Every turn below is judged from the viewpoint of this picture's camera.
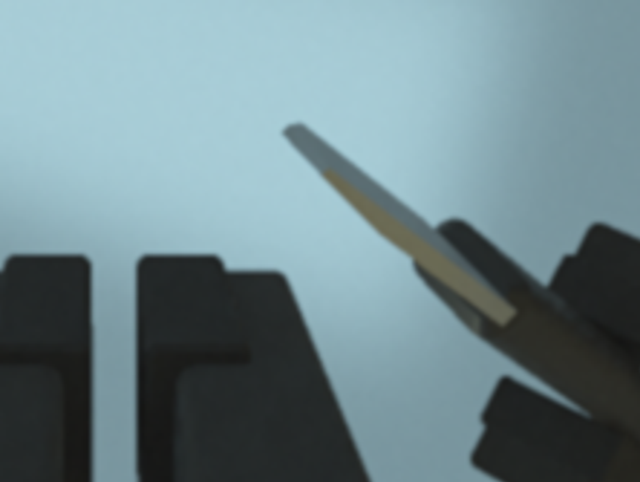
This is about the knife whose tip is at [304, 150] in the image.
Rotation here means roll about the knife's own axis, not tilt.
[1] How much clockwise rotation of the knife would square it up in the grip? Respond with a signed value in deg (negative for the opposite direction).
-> -18
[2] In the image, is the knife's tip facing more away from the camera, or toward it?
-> toward
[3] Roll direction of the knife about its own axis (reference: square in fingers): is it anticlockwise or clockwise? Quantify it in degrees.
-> clockwise, 18°
